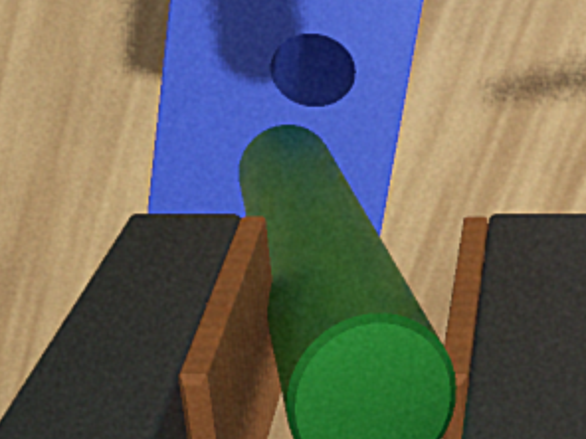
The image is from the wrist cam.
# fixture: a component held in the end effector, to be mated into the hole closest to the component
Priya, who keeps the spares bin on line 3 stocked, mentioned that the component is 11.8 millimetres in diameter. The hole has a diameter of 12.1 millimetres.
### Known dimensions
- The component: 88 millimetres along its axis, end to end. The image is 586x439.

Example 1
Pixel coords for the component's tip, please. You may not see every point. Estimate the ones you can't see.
(285, 169)
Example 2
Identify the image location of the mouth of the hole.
(313, 70)
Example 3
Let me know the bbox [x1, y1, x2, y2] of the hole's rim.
[270, 33, 355, 107]
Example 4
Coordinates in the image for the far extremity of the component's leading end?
(276, 211)
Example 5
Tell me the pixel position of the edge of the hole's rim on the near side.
(323, 34)
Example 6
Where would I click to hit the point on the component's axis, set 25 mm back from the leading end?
(301, 210)
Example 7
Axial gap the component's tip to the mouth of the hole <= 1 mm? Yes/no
No
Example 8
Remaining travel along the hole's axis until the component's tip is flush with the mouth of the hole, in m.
0.0252 m
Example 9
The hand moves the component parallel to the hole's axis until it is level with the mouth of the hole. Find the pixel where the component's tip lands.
(314, 70)
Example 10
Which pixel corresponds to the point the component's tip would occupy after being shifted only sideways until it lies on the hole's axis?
(284, 169)
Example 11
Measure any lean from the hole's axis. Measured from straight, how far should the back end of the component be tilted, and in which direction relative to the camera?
26°, away from the camera
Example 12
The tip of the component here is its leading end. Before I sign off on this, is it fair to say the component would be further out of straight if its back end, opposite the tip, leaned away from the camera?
No
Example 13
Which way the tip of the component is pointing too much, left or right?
It points too much to the left.
